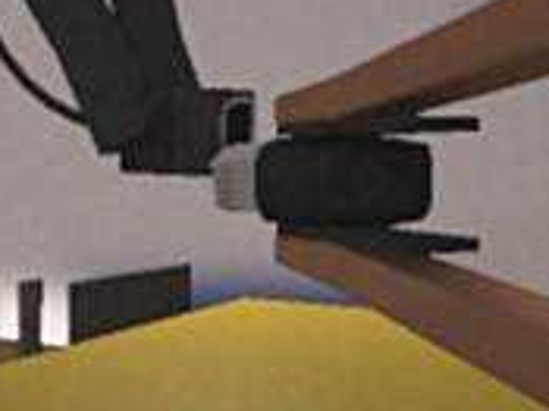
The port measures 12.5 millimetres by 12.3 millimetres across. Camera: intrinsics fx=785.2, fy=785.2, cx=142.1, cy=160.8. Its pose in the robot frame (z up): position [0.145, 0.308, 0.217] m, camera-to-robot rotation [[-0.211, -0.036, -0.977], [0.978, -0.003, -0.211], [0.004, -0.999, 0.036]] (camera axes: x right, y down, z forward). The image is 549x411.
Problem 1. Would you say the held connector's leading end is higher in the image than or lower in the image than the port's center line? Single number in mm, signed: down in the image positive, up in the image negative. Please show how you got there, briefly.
Tip at [227, 179], port at [237, 132]
Gap along the axis ≈ 1.0 mm
Pushed straight in, it lands at [222, 178]
Its miss has a component of 46.5 px down in the image
Scale that way ≈ 5.06 px/mm
Offset = 46.5 / 5.06 = 9.2 mm
=> 9.2
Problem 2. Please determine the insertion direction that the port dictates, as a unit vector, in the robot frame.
[-0.37, -0.93, 0.05]
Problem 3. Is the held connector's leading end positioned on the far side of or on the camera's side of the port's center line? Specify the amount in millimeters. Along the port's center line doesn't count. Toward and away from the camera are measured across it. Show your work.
Tip at [227, 179], port at [237, 132]
Gap along the axis ≈ 1.0 mm
Pushed straight in, it lands at [222, 178]
Its miss has a component of 14.0 px towards the camera
Scale that way ≈ 2.34 px/mm
Offset = 14.0 / 2.34 = 6.0 mm
=> camera's side, 6.0 mm
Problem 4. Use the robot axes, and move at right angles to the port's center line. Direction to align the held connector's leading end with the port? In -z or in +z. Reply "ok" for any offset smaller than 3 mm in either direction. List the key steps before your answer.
Move down in the image ≈ -9.2 mm, along [-0.04, -0.04, -1.00]
Move away from the camera ≈ 6.0 mm, along [-0.93, 0.37, 0.02]
z: -9.2 × -1.0 + 6.0 × 0.02 = 9.3 mm
=> +z
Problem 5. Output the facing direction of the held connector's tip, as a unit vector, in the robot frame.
[-0.34, -0.94, 0.02]
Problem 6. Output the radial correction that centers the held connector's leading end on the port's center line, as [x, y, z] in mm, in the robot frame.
[-5.2, 2.6, 9.3]
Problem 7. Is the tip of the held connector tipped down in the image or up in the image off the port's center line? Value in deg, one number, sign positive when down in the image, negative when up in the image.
2
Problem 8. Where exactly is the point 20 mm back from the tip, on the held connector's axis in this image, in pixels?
[327, 180]
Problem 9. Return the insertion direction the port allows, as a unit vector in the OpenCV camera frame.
[-0.83, -0.04, 0.55]
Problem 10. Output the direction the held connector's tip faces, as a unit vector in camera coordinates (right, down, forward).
[-0.85, 0.00, 0.53]
